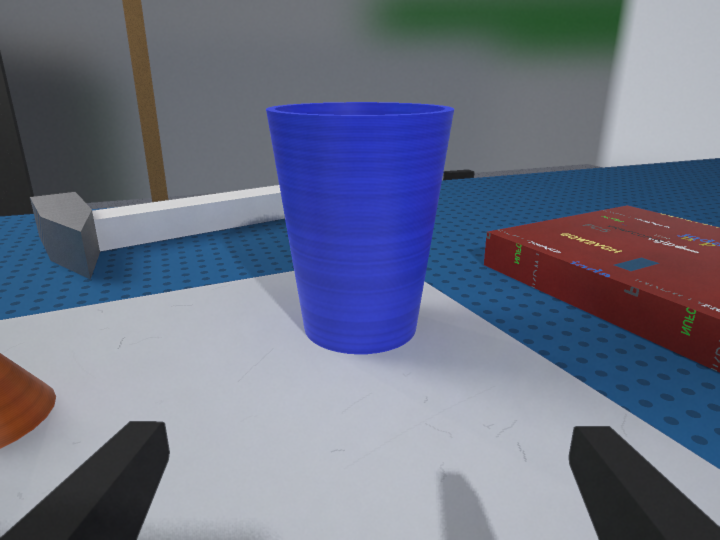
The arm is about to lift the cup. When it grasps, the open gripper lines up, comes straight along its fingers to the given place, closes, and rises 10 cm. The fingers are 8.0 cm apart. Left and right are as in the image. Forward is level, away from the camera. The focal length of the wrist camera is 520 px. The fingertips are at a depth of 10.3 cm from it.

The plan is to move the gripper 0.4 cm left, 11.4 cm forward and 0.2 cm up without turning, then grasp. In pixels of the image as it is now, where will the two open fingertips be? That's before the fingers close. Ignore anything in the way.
(253, 245) and (452, 246)

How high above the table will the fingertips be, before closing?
5.1 cm

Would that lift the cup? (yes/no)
no

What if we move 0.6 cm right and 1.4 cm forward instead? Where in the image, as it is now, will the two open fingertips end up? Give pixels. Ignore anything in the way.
(214, 396) and (573, 400)

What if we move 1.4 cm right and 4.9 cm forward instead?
(276, 324) and (555, 326)

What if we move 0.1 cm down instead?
(167, 439) and (570, 444)

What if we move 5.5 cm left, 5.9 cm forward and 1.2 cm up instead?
(43, 273) and (312, 275)
